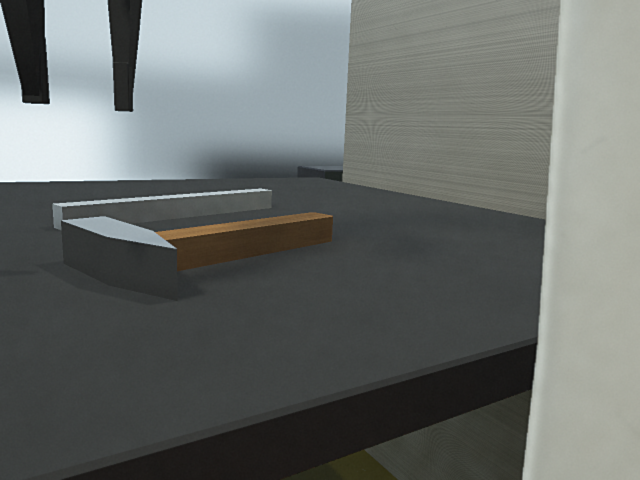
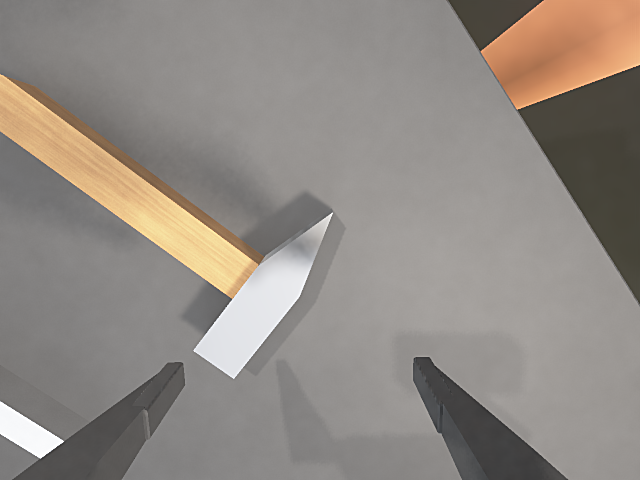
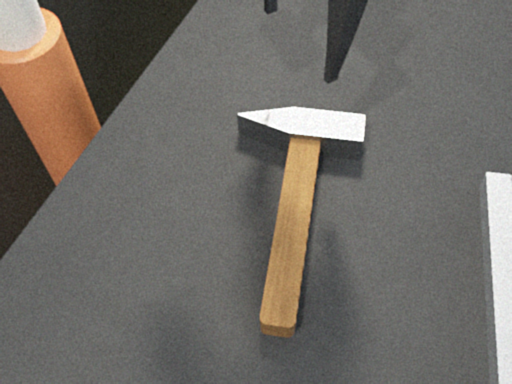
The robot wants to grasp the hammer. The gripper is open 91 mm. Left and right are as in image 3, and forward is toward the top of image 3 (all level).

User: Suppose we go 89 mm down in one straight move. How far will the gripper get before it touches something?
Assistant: About 76 mm
